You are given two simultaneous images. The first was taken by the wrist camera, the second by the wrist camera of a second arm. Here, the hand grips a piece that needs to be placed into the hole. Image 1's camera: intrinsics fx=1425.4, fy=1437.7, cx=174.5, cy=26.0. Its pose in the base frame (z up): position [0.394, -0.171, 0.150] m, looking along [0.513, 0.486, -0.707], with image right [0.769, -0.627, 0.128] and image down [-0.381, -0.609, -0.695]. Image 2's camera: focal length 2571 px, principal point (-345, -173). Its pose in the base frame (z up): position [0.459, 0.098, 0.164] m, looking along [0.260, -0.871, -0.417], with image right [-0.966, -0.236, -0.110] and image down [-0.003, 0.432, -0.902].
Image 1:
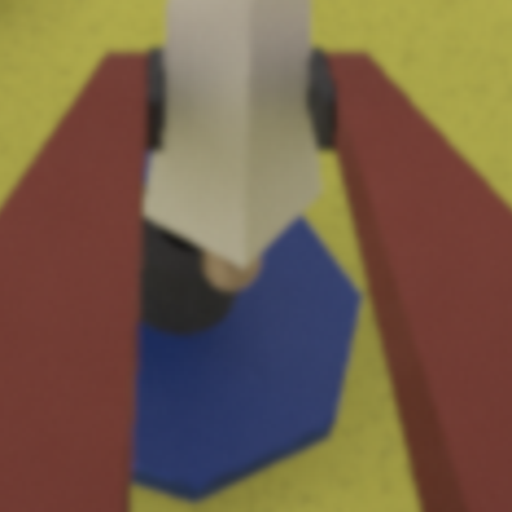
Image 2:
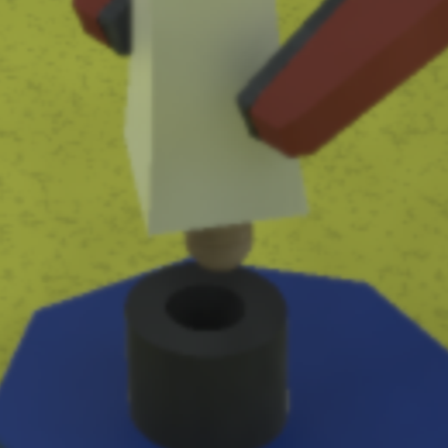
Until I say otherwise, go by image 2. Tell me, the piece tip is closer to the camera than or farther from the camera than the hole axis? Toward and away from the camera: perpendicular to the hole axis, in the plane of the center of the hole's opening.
Farther
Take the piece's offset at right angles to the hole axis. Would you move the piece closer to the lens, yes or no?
Yes
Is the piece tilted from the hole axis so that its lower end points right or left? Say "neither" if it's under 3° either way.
neither
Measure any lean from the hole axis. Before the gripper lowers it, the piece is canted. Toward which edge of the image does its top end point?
Left
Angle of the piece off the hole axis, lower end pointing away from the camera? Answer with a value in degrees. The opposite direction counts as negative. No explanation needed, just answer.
12
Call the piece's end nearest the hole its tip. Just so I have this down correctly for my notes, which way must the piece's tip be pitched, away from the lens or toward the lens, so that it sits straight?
Toward
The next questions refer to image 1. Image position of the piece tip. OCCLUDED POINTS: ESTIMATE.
(230, 273)
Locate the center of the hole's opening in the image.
(190, 224)
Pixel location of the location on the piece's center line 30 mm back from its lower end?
(237, 60)
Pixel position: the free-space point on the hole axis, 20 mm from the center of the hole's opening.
(215, 111)
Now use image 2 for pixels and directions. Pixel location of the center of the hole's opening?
(205, 307)
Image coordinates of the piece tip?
(219, 251)
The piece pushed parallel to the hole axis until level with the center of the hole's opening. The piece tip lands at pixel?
(219, 257)
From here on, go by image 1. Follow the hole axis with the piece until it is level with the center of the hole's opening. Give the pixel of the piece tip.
(229, 277)
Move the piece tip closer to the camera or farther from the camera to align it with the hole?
Farther
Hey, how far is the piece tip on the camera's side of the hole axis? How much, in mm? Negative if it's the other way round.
6
